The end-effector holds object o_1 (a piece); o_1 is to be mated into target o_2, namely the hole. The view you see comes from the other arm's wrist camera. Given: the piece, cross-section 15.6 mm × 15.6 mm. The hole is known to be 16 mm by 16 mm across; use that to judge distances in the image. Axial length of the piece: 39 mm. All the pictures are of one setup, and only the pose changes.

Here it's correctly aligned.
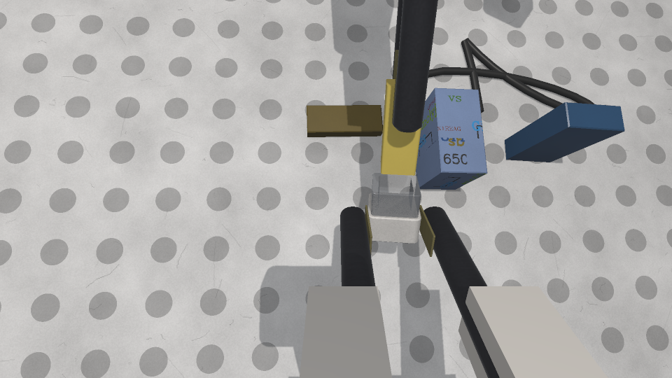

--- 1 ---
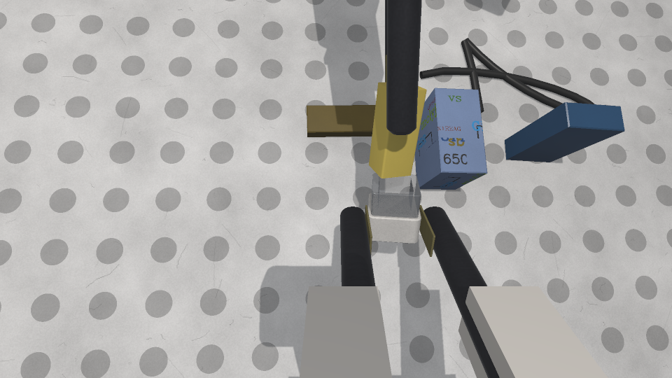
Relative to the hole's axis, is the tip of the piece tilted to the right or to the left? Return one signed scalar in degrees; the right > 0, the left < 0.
-3
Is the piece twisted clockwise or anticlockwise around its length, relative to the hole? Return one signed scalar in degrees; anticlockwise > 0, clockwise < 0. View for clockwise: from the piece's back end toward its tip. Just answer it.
24
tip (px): (389,169)
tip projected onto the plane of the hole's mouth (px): (388,182)

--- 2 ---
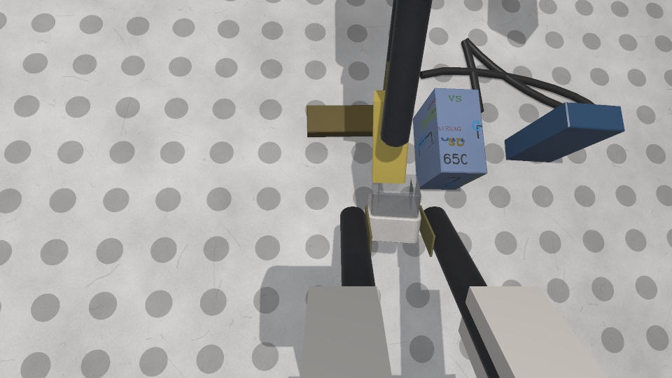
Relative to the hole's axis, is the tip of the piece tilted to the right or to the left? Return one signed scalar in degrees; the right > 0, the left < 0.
2
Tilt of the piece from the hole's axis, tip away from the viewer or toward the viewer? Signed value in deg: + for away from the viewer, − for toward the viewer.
5
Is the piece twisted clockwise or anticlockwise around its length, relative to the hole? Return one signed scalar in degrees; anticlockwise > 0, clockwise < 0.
-1
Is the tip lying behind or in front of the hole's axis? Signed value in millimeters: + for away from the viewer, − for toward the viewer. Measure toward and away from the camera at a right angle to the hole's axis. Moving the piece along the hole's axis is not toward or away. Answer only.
2
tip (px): (388,174)
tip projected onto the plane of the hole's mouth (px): (387,180)

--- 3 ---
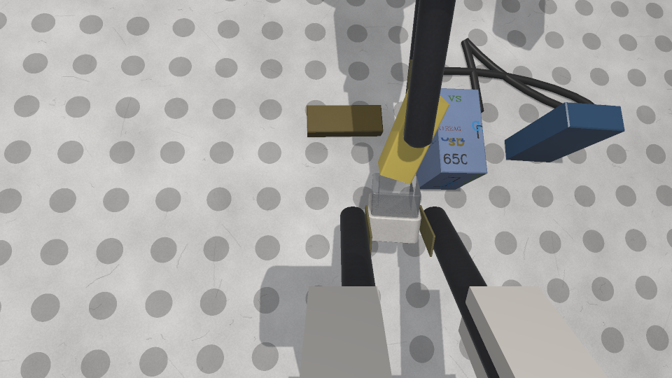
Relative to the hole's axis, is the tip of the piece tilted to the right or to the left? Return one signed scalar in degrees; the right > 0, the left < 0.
-17
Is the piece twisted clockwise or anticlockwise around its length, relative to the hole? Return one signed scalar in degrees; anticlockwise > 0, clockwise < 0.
4
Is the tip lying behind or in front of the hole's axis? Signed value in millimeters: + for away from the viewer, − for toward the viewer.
2
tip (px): (393,172)
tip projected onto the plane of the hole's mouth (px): (393,181)

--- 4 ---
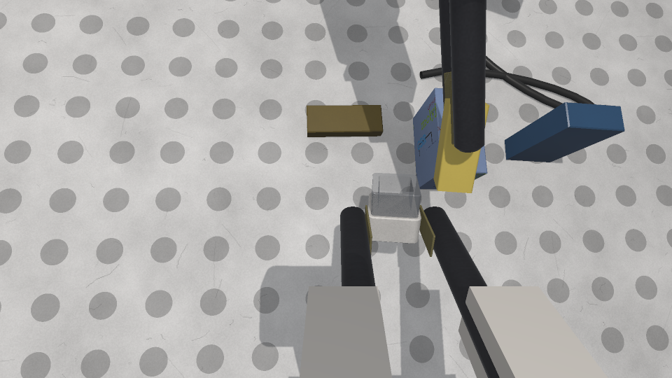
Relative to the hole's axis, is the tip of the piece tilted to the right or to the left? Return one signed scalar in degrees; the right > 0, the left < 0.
1
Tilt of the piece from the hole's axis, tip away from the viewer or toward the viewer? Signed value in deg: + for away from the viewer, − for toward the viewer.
-4
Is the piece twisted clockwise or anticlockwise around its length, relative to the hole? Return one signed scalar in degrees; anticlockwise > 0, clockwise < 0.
-3
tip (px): (451,185)
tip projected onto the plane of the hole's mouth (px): (451,186)

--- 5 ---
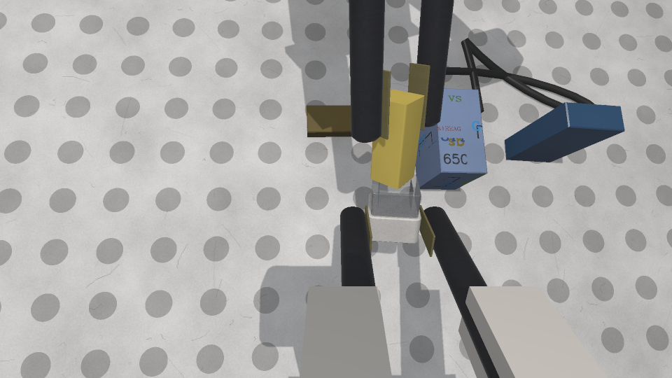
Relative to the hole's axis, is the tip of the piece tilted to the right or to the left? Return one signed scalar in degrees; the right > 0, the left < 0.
0
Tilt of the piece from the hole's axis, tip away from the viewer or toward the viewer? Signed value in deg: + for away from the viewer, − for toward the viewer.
4
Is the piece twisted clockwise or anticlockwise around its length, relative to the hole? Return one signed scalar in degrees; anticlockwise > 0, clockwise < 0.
-34
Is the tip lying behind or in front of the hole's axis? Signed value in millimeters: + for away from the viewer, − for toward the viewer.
-1
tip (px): (392,177)
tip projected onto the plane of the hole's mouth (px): (391,183)

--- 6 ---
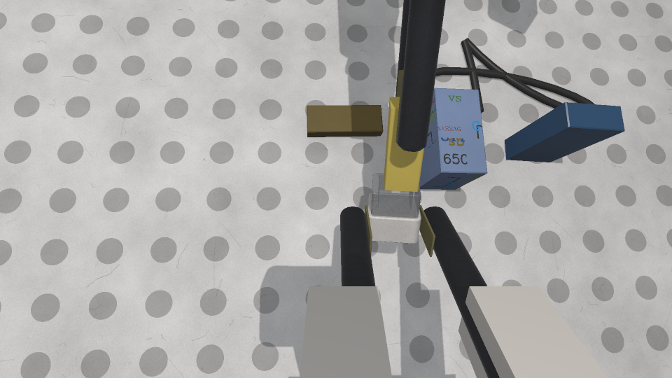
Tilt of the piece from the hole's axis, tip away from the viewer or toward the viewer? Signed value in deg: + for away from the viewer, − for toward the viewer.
4
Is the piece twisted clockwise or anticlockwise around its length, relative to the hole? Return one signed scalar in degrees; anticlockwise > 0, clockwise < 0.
0
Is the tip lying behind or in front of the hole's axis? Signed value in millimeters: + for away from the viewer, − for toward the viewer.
-1
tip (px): (400,182)
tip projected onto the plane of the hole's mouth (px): (400,184)

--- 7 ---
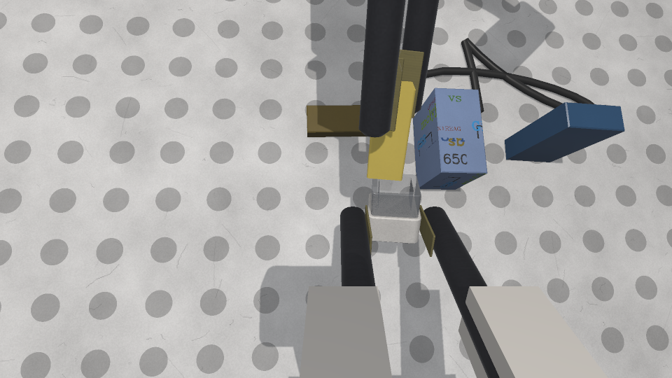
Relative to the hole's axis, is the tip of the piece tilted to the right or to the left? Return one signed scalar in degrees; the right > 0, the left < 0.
-2
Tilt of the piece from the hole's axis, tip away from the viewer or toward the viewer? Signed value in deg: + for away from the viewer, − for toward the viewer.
1
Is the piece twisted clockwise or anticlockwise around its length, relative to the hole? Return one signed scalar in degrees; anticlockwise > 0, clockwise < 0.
0
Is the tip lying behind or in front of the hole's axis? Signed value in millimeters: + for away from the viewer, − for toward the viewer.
-6
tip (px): (384,171)
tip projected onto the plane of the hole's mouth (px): (382,188)
